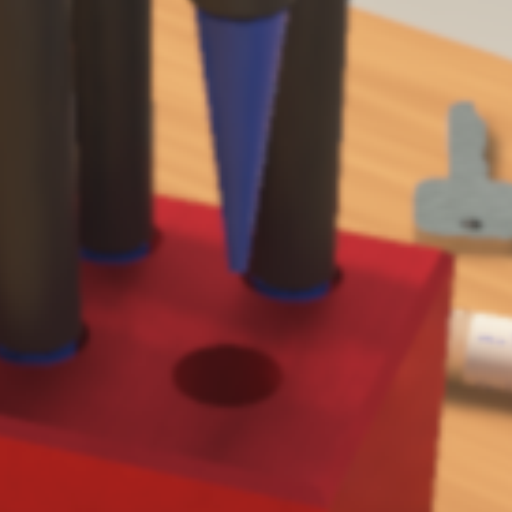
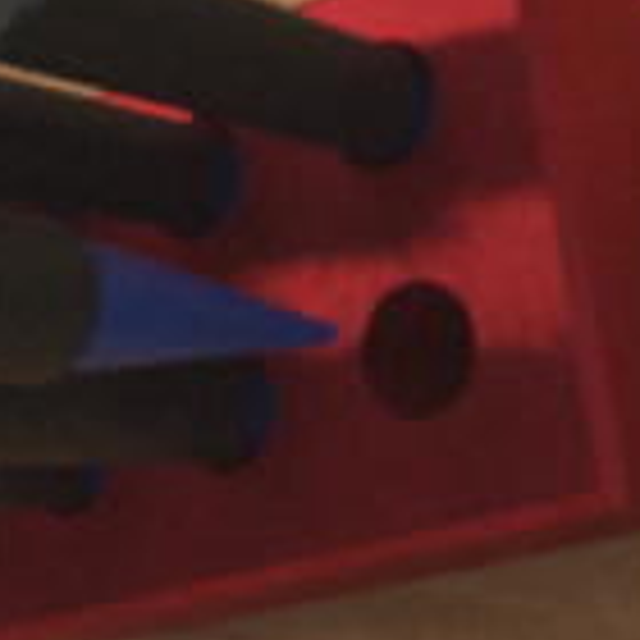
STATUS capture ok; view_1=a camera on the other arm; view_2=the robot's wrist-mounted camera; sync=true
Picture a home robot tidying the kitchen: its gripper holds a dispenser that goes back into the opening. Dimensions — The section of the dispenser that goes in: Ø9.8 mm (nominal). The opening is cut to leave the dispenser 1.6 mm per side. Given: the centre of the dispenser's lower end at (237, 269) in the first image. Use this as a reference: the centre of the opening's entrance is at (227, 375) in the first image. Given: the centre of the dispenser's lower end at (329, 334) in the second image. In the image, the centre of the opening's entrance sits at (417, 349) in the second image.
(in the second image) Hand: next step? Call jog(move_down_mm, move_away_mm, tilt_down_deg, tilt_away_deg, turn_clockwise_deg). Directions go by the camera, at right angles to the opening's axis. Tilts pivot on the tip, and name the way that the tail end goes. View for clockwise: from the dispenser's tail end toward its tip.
jog(0.5, 0.7, 0, 0, 0)
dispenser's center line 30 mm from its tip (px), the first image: (239, 19)
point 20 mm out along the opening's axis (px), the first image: (229, 226)
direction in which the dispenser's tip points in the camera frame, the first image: [-0.05, 0.79, 0.61]
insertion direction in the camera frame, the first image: [-0.05, 0.79, 0.61]
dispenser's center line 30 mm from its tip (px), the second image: (73, 305)
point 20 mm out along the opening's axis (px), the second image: (281, 334)
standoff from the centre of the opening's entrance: 14.5 mm
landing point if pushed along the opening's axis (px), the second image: (424, 345)
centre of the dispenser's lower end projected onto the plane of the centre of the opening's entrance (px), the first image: (235, 375)
